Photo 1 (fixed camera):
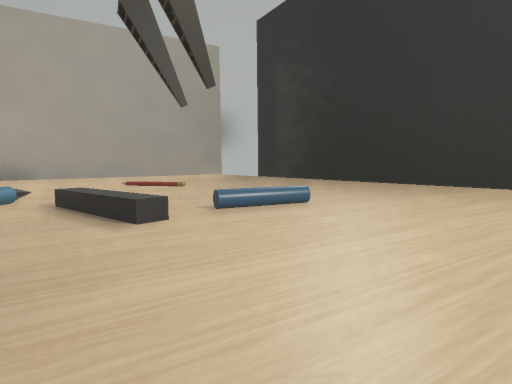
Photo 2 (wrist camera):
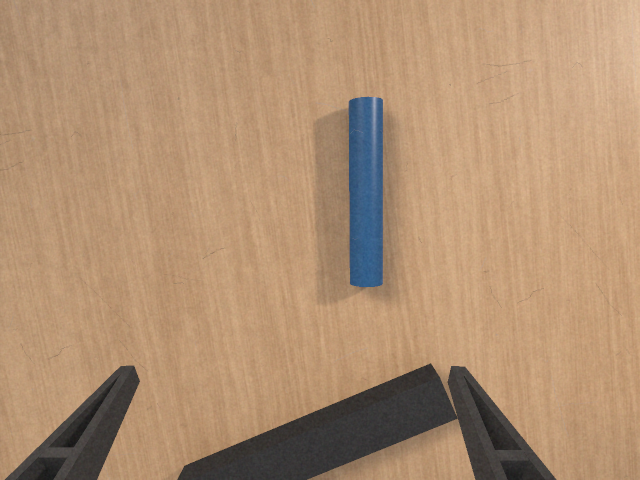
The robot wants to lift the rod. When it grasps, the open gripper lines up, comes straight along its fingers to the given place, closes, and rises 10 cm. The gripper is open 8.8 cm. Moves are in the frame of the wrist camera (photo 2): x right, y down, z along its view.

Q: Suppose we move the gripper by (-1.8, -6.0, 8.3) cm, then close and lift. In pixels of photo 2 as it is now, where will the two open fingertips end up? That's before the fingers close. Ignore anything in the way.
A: (179, 195) and (356, 194)

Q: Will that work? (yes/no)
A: no
